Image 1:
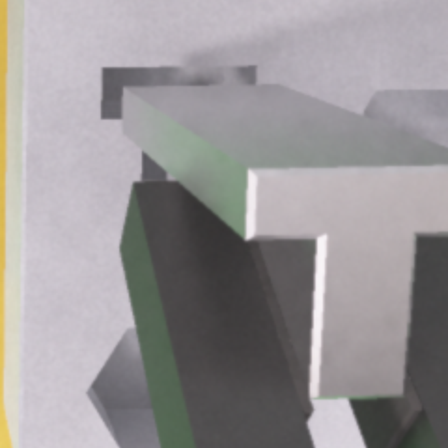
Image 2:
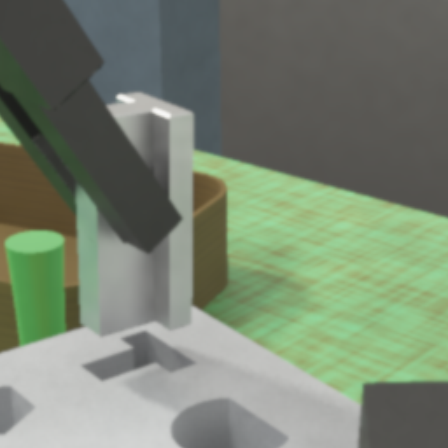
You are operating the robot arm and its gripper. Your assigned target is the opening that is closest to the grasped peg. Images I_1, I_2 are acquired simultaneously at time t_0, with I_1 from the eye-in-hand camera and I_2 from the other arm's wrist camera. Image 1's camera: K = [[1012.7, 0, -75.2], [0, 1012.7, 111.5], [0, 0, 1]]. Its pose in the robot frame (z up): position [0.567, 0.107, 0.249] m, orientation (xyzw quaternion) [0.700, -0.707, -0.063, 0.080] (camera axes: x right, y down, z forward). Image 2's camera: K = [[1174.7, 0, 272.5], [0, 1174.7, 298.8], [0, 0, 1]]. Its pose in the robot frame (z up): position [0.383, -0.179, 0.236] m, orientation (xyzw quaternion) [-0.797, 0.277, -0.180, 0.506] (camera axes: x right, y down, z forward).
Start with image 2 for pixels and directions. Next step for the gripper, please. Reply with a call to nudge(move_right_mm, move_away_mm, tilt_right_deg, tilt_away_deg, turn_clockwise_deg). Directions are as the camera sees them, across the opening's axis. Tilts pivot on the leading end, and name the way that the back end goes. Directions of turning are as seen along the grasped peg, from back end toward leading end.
nudge(0.1, 0.2, -2, -1, 0)
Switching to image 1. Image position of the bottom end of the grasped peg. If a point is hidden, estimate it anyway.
(197, 161)
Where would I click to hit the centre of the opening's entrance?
(176, 142)
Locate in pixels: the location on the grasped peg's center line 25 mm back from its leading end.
(253, 202)
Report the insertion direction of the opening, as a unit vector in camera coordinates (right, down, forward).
[-0.02, -0.20, 0.98]
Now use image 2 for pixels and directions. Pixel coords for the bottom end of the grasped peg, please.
(129, 320)
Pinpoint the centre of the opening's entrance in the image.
(131, 359)
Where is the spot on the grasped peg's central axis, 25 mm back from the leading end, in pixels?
(127, 231)
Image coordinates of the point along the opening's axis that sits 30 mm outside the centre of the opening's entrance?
(126, 256)
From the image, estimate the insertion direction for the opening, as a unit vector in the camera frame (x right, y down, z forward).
[-0.01, 0.91, 0.42]
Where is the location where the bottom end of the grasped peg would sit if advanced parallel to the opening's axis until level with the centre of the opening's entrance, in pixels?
(131, 359)
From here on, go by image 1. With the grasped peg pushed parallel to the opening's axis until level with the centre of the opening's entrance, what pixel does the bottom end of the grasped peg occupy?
(177, 143)
